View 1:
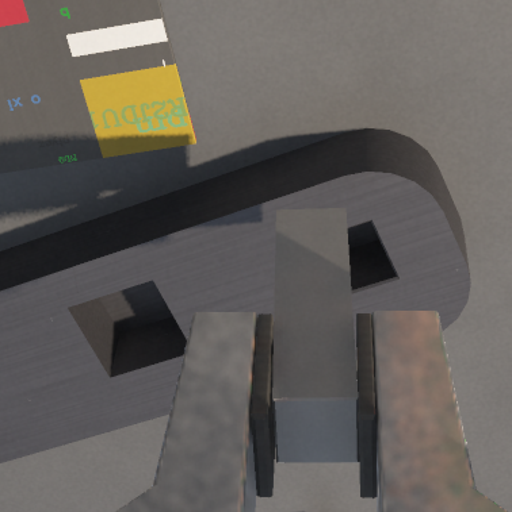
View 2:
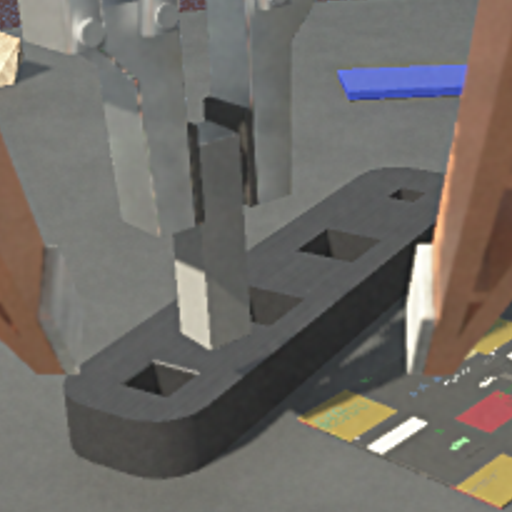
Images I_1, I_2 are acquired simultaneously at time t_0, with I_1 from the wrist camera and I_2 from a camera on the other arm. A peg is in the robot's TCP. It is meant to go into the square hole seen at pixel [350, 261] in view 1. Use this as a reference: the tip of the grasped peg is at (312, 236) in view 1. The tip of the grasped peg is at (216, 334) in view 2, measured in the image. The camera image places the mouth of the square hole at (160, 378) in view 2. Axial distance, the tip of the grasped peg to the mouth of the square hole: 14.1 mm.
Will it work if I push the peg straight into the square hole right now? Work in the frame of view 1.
No. Roll the peg 21° anticlockwise, as seen from its back end. Shift the peg 5.9 mm to the right and 14.0 mm further from the camera. Then guide it straight in.

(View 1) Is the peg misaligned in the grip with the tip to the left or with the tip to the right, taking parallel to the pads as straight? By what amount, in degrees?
left, 1°
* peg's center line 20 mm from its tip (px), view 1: (313, 317)
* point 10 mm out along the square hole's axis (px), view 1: (350, 298)
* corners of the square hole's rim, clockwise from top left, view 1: (302, 244), (370, 222), (396, 278), (330, 298)
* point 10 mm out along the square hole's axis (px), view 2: (156, 336)
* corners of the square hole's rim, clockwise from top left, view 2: (122, 383), (153, 360), (197, 372), (166, 396)
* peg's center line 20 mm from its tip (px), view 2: (209, 244)
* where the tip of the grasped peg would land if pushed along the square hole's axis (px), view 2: (219, 394)
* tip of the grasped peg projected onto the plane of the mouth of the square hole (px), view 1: (314, 186)

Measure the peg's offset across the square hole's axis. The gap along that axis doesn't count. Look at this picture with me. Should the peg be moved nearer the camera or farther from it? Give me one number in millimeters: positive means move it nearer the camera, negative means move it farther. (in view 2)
-8.9 mm
